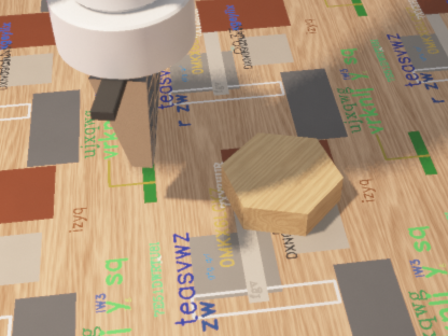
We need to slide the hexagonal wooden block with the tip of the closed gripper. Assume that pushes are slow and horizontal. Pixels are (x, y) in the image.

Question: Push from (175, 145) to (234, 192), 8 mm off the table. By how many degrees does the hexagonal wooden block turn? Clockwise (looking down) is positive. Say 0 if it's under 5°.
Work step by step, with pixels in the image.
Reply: In the image, it goes mostly right.
The center of mass is at (281, 182).
The push's line passes below the center of mass.
Pushing right, below the center of mass, turns it counterclockwise.
Answer: -21
